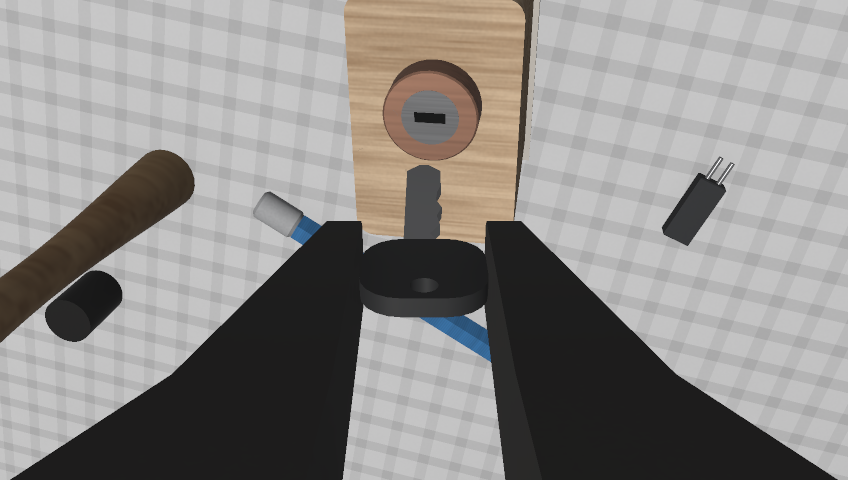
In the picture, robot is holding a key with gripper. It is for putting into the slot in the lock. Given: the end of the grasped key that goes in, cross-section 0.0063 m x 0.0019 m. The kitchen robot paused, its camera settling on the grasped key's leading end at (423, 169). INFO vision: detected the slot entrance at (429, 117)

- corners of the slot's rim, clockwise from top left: (414, 111), (445, 113), (445, 123), (414, 122)
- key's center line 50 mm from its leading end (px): (423, 303)
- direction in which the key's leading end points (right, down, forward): [0.00, -0.44, 0.90]
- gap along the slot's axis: 19.1 mm
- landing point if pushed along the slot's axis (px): (438, 128)
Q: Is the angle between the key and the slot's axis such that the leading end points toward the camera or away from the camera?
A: away
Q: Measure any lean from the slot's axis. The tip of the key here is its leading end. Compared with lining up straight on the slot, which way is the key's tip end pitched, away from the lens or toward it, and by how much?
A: Away from the lens, 9°
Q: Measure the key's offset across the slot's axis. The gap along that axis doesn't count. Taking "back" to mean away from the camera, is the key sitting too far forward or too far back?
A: too far back
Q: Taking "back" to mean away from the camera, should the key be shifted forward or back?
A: forward
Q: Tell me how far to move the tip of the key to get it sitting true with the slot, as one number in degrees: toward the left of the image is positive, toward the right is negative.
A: -7°
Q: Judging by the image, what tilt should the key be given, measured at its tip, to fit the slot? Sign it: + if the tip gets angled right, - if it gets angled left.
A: 7°
